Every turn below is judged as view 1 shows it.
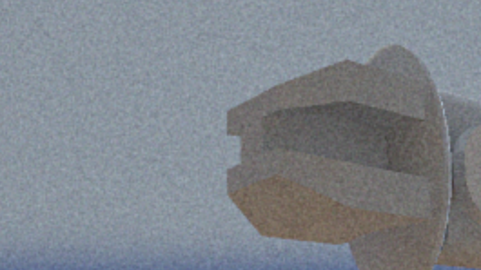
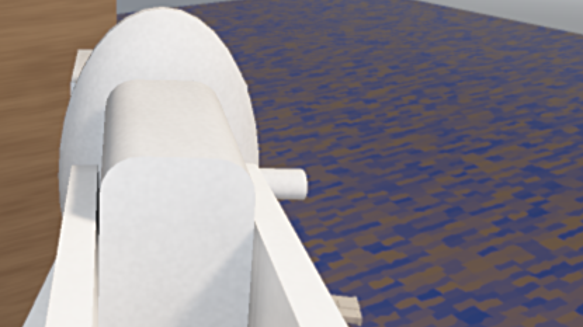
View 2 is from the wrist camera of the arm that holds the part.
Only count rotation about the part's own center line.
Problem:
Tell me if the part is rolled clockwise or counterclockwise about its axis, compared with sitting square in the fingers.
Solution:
Counterclockwise

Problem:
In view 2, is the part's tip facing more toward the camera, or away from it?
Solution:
Away

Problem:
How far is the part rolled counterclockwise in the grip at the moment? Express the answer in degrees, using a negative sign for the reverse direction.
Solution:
2
